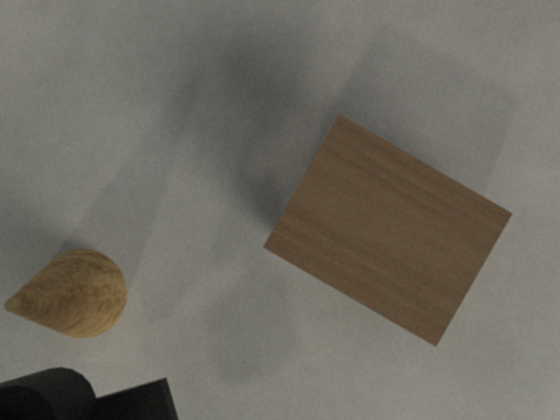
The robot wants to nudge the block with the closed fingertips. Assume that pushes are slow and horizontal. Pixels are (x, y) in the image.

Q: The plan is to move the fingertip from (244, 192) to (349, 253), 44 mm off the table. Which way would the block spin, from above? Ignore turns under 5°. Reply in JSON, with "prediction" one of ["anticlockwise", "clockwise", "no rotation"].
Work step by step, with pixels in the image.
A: In the image, it goes mostly right.
The center of mass is at (383, 232).
The push's line passes below the center of mass.
Pushing right, below the center of mass, turns it counterclockwise.
Answer: {"prediction": "anticlockwise"}
